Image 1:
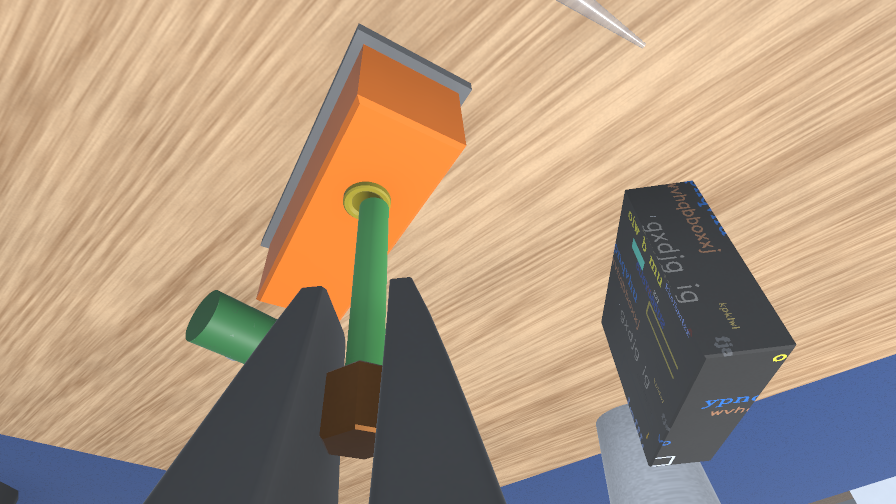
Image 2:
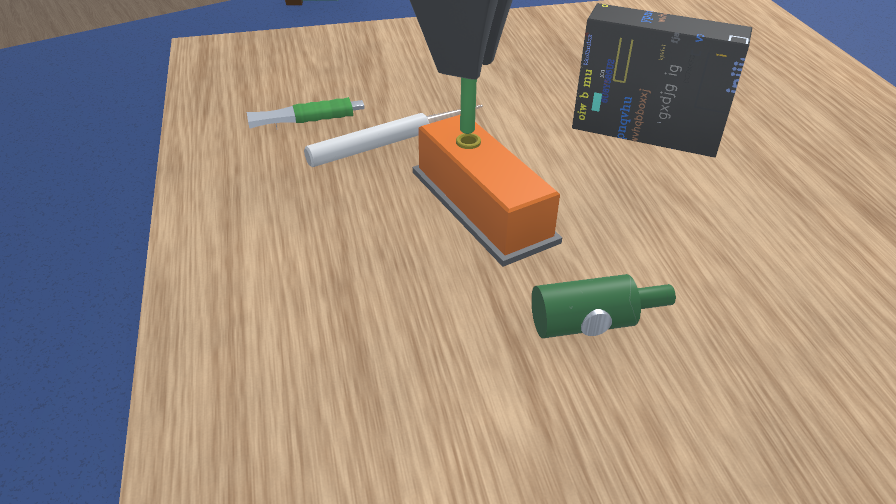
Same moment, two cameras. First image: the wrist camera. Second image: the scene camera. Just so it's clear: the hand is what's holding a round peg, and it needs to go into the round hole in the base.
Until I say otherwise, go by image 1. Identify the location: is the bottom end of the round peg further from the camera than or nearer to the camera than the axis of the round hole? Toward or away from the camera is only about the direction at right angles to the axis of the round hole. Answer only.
Nearer
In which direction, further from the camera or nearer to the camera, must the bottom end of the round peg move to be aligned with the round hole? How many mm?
2 mm further
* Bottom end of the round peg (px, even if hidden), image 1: [374, 206]
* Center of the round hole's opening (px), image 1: [366, 204]
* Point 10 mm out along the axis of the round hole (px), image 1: [364, 234]
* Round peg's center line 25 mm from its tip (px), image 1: [369, 290]
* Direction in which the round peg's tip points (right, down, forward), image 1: [-0.06, -0.73, 0.68]
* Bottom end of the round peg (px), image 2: [467, 130]
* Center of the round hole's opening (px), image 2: [468, 139]
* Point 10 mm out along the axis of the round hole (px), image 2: [469, 119]
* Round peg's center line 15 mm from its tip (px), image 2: [468, 101]
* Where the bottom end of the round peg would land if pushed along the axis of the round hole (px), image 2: [467, 135]
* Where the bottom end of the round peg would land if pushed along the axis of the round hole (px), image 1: [374, 198]
